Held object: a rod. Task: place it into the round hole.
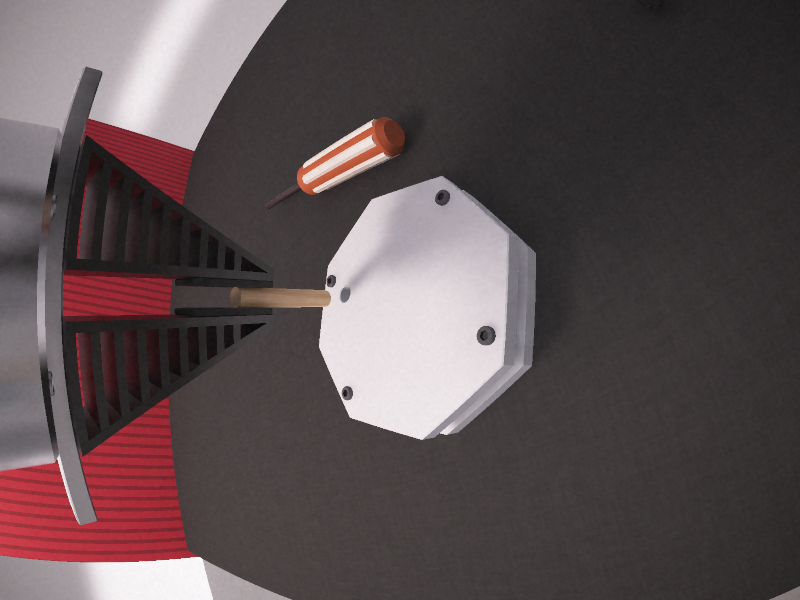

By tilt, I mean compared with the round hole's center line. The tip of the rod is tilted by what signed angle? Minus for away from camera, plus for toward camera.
-15.0°
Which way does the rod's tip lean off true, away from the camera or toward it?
Away
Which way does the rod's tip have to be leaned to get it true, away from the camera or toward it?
Toward
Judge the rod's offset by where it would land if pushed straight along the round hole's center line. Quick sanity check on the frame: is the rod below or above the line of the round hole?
Below
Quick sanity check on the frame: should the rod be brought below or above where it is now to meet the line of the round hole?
Above
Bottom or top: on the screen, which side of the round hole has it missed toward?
bottom
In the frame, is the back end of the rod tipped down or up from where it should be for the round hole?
down
